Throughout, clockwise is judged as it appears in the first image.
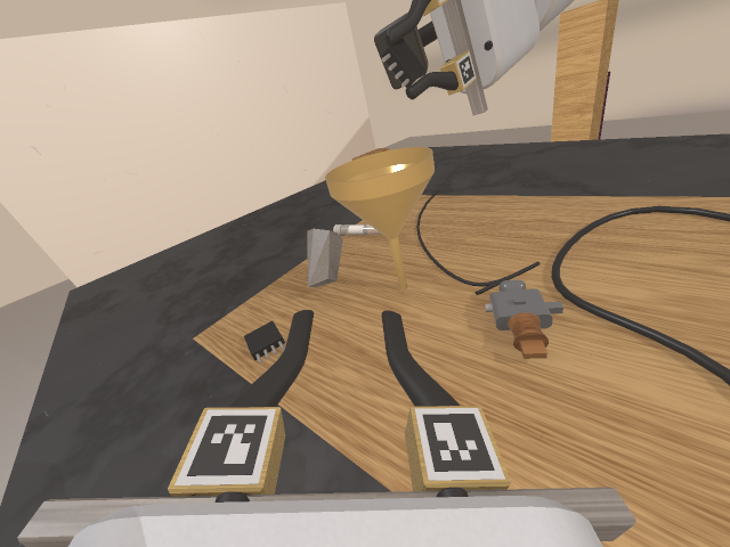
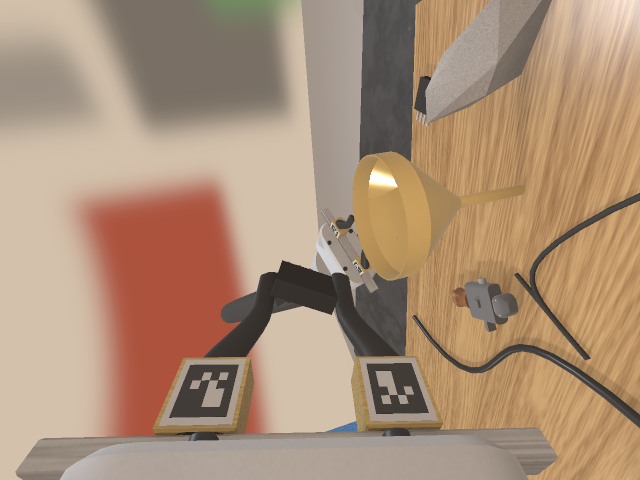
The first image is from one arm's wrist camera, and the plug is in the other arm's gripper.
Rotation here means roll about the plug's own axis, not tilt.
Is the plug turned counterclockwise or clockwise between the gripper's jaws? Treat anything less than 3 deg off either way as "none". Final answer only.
Counterclockwise

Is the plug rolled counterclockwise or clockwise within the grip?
Counterclockwise
